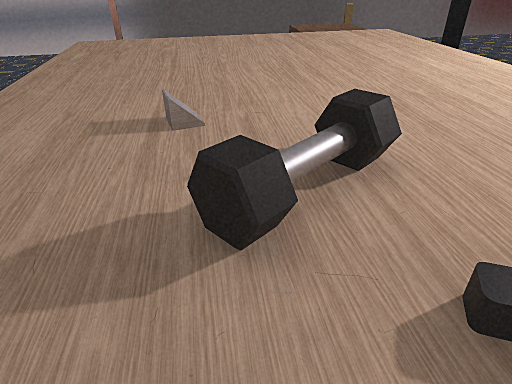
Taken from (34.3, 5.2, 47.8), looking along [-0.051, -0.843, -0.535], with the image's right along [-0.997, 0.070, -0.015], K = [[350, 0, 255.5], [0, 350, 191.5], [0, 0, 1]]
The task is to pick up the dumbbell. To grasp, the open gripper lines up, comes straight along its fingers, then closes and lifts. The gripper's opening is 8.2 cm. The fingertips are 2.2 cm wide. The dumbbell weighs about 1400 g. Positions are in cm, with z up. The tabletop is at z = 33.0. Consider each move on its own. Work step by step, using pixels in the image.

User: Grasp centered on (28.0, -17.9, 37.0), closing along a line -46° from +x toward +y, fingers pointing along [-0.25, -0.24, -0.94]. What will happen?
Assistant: Open fingertips: (278, 130) and (375, 160)
Their height above the table: 4.0 cm
Way in: clear.
The fingers overlap it by 0.5 cm from their tips.
They meet a corner or a slope.
That's too steep for friction to hold.
Answer: It slips out of the fingers as they lift.

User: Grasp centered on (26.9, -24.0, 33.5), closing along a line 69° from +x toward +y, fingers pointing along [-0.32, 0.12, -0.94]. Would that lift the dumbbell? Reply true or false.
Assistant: Open fingertips: (308, 171) and (322, 133)
Their height above the table: 0.5 cm
Way in: a finger hits the dumbbell at (308, 138).
Answer: false
